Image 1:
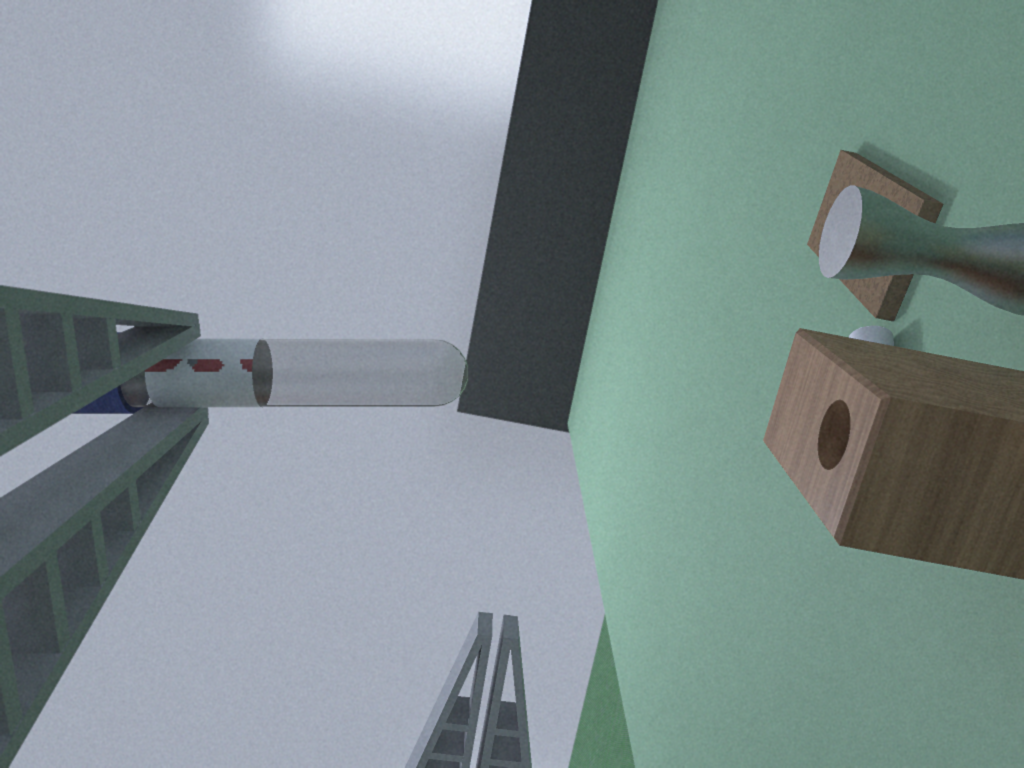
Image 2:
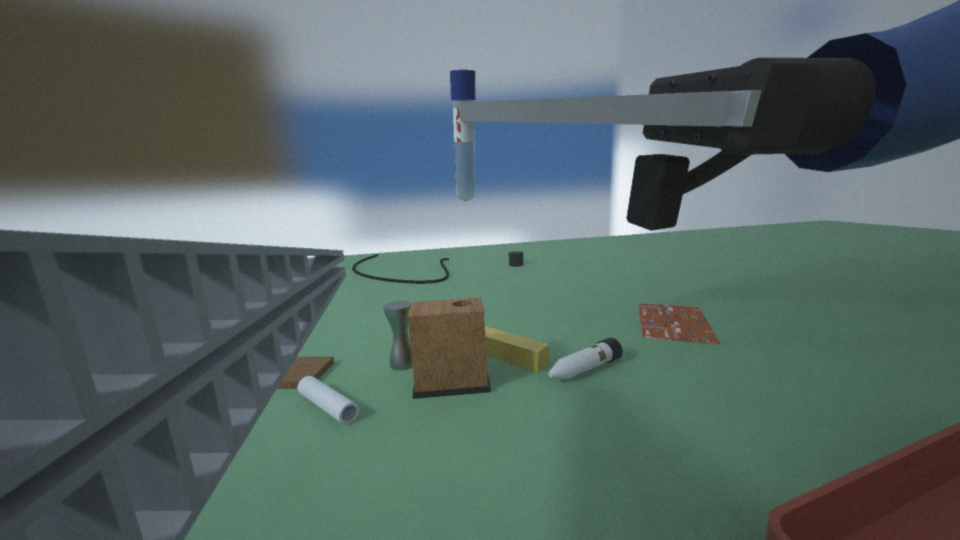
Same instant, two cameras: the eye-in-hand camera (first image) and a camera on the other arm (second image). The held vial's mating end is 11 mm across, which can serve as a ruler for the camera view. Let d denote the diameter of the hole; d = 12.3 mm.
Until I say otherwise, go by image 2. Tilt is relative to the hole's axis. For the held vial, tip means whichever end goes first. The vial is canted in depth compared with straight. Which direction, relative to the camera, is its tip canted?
Away from the camera

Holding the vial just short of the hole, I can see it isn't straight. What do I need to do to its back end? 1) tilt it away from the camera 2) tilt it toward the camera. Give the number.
1

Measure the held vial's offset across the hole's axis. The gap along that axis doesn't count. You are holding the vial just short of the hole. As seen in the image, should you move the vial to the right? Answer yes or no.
No

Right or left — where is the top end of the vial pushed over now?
It is pushed over to the right.

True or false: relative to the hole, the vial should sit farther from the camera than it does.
False

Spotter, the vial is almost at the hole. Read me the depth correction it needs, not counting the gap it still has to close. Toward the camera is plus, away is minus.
+0.8 mm

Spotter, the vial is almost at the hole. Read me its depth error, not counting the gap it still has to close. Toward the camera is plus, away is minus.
-0.8 mm
